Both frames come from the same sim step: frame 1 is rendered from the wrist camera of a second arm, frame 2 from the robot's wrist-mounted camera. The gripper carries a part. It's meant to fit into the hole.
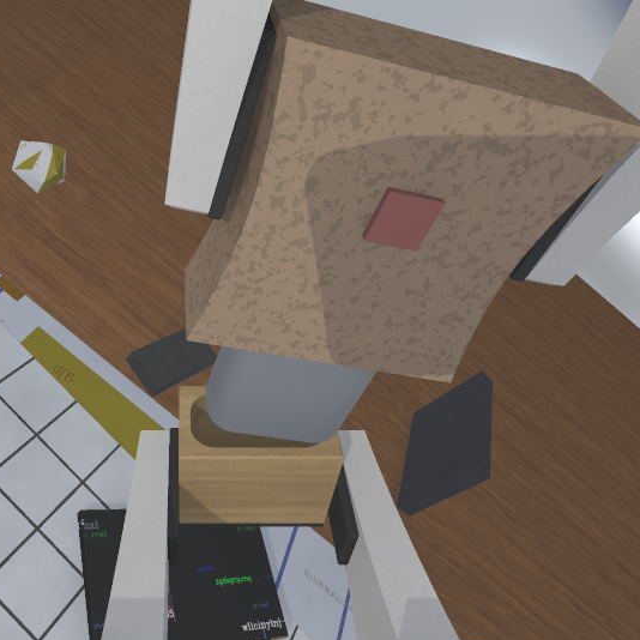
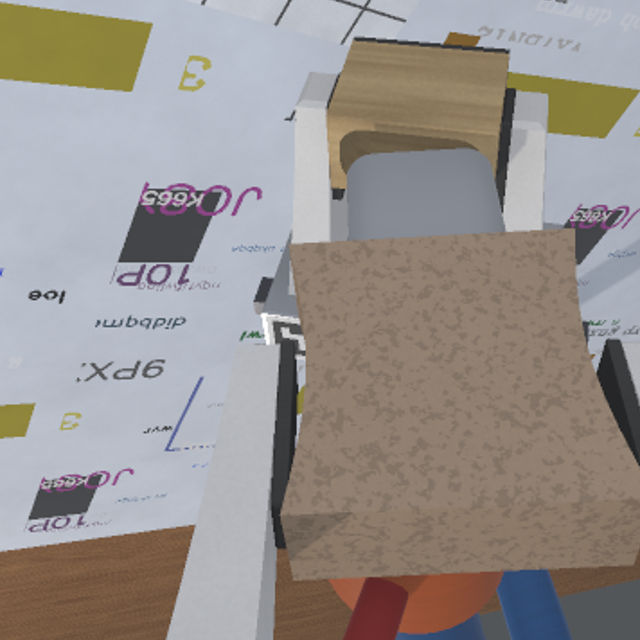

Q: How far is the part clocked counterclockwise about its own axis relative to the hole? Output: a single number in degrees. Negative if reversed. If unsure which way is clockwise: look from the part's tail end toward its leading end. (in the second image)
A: 1
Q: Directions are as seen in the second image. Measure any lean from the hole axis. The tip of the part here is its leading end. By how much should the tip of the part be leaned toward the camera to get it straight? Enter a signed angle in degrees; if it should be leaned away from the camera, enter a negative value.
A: 3°
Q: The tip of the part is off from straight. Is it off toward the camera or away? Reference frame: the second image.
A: away
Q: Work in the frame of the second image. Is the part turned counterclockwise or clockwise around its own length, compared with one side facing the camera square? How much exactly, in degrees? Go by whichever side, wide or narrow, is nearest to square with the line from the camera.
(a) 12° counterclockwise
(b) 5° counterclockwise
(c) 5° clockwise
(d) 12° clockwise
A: c
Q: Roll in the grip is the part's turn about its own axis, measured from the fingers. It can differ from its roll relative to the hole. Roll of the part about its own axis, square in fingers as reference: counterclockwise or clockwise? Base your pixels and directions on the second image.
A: Counterclockwise
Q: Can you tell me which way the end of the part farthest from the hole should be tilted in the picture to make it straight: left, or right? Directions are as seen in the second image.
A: Left
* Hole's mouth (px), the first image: [257, 419]
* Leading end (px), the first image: [269, 411]
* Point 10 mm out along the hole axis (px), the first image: [261, 388]
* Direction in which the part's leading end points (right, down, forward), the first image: [-0.23, 0.72, 0.66]
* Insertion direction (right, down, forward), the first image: [0.00, 0.73, 0.68]
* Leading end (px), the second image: [418, 176]
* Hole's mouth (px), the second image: [410, 162]
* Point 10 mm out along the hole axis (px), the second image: [402, 197]
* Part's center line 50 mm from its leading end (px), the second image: [445, 391]
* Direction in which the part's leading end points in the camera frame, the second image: [-0.02, -0.66, 0.75]
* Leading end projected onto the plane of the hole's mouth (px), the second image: [420, 165]
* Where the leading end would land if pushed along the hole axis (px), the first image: [267, 421]
